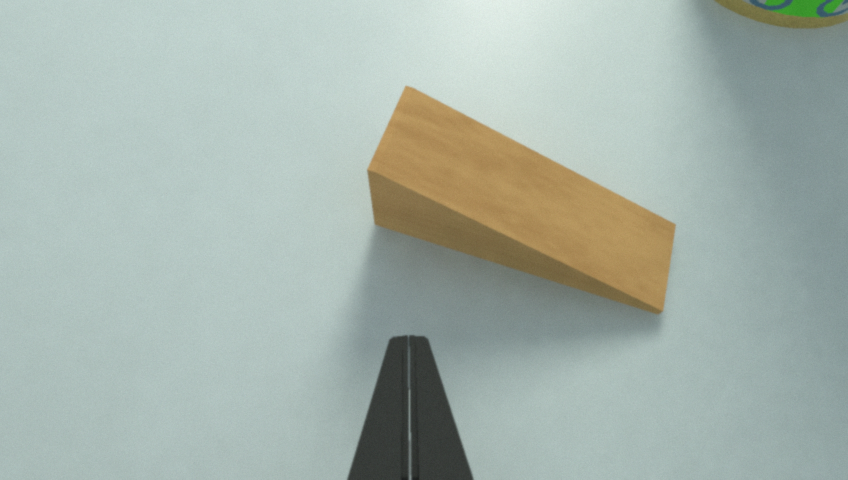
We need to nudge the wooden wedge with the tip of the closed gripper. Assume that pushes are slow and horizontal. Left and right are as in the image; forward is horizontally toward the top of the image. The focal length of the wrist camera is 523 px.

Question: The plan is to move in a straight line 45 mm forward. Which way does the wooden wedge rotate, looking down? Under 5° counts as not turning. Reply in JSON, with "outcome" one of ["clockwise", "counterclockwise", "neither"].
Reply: {"outcome": "clockwise"}

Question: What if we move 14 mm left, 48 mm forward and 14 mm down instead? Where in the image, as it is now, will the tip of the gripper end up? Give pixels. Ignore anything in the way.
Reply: [363, 189]
